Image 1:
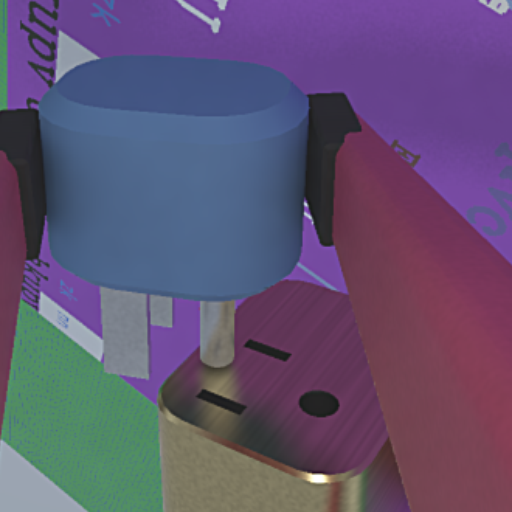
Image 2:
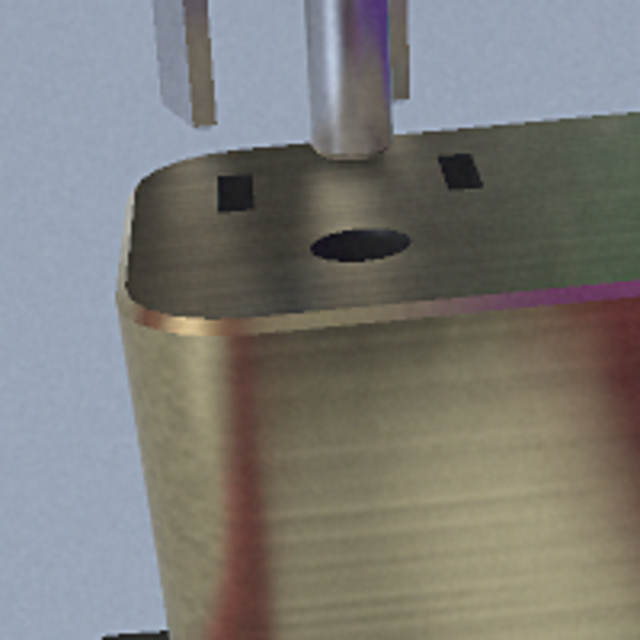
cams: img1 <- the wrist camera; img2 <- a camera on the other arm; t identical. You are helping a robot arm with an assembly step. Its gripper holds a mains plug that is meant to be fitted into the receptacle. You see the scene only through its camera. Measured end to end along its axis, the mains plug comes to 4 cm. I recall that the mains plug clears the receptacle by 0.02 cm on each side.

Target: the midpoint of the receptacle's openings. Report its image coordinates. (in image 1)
(278, 387)

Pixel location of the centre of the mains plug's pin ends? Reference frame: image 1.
(175, 353)

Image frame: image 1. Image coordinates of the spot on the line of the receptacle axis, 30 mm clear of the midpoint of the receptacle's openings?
(281, 191)

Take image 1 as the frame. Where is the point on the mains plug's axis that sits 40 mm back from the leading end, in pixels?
(172, 86)

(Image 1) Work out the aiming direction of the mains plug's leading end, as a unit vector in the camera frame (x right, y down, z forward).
[0.03, 0.91, 0.42]

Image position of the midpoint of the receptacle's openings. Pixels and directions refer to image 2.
(353, 210)

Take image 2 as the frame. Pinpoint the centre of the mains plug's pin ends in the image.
(315, 126)

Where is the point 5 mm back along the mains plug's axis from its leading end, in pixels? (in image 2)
(311, 41)

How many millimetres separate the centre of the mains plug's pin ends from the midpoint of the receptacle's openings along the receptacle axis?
0.4 mm

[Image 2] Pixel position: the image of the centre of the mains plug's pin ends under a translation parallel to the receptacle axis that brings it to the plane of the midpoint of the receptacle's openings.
(316, 133)

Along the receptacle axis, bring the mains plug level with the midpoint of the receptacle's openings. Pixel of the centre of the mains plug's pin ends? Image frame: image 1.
(176, 355)

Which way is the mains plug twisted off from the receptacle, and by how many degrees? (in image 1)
Counterclockwise, 18.7°

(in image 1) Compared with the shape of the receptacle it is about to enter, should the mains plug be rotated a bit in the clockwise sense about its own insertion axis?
Yes

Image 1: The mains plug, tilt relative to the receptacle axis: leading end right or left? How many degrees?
Left, 1.4 degrees

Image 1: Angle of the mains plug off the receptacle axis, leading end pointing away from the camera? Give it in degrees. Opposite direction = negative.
-2.3

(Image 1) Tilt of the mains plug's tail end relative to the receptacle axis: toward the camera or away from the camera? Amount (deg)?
Away, 2.3 degrees

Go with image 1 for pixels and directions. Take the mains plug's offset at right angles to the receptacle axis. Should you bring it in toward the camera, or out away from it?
In toward the camera

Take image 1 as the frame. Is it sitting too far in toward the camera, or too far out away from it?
Too far out away from it
